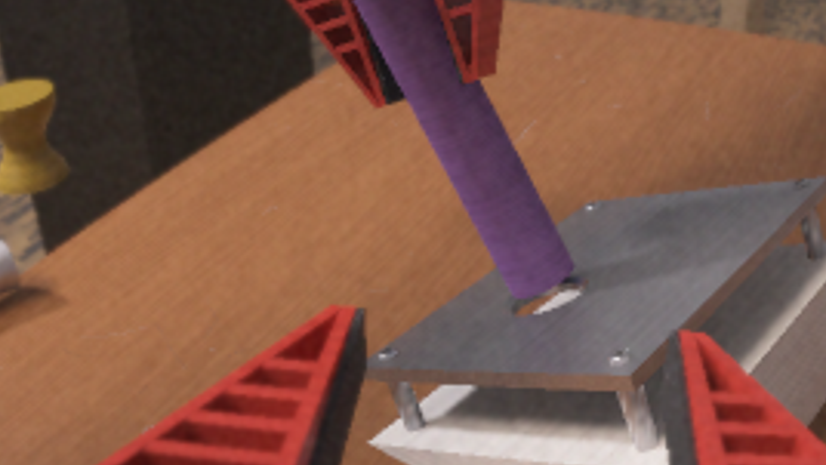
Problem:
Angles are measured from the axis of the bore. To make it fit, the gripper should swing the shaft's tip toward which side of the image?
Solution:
Left
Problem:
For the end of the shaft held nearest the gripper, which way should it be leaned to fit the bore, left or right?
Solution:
right
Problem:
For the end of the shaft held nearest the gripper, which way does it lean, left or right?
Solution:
left
